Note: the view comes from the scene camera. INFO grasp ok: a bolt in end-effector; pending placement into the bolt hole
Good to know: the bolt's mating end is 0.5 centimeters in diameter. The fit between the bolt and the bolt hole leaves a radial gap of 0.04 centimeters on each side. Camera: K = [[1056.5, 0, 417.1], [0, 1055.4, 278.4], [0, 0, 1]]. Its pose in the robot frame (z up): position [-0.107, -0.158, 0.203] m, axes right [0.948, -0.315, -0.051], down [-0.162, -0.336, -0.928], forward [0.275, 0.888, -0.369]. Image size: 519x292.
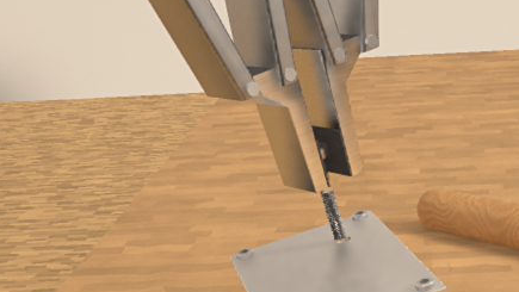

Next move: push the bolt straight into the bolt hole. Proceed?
No. Tilt the bolt's rear end 2.5° away from the viewer, pivoting on its leading end. Shift the bolt 0.1 cm to the right and 0.1 cm away from the viewer. Then guide it straight in.

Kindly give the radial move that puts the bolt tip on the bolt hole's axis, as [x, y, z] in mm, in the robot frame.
[1.2, 0.5, 0.2]

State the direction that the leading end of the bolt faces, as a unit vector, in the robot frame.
[0.19, 0.04, -0.98]
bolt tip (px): [340, 238]
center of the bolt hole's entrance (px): [343, 239]
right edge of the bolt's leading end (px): [346, 236]
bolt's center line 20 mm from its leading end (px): [326, 190]
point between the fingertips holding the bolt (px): [323, 177]
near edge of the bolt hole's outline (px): [344, 242]
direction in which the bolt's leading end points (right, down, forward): [0.22, 0.87, 0.45]
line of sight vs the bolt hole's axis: 68.7°
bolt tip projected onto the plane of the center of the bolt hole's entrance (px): [340, 241]
